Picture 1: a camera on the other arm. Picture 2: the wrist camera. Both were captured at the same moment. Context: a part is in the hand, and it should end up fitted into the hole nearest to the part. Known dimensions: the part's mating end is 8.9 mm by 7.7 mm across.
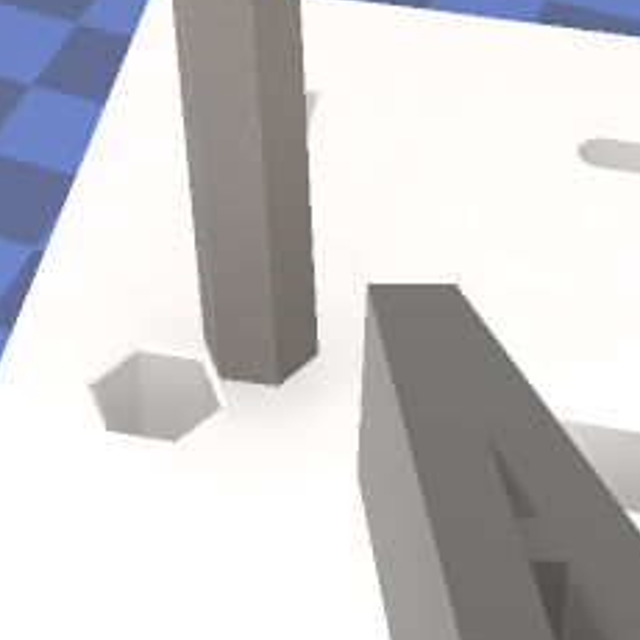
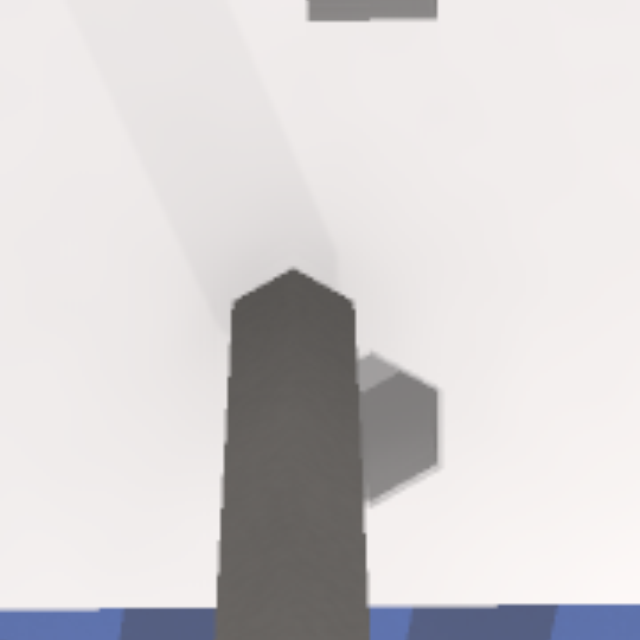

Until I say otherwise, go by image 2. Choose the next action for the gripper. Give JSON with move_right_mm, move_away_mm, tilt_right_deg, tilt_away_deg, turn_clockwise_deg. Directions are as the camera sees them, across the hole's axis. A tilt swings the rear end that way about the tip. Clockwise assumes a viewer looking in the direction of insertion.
{"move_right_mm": 4.7, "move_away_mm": 7.1, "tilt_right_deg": 0, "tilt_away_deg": -3, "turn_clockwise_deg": -1}
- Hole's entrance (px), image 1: [156, 392]
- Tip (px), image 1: [261, 347]
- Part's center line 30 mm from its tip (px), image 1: [237, 27]
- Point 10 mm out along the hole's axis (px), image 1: [153, 296]
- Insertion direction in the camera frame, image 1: [0.04, 0.68, 0.73]
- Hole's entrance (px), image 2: [370, 430]
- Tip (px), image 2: [293, 334]
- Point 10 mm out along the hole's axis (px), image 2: [374, 486]
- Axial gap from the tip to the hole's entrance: 1.5 mm
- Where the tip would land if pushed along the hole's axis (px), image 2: [293, 327]
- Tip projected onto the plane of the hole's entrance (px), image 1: [260, 361]
